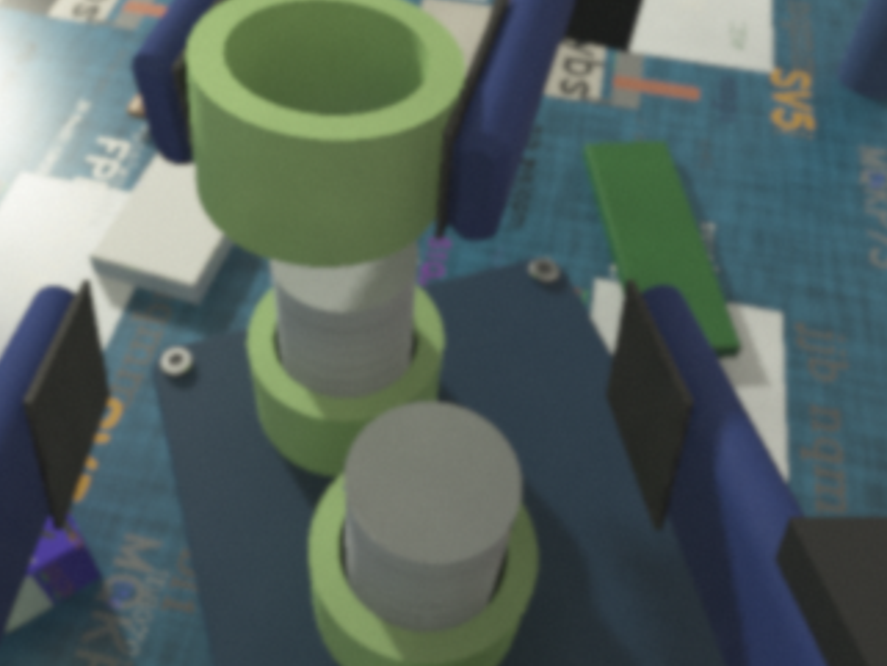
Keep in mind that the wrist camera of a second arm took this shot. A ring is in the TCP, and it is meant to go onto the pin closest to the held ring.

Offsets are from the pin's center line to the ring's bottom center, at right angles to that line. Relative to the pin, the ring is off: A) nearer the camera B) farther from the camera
A
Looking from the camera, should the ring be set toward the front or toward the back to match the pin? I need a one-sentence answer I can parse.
It should be set toward the back.
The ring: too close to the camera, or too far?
Too close
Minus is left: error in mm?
-3.5 mm
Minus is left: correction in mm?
3.5 mm
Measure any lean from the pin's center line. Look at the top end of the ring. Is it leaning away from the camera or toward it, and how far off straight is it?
Away from the camera, 5.2 degrees
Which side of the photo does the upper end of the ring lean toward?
The right.
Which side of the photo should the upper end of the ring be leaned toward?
The left.
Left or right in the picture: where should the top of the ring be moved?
Left
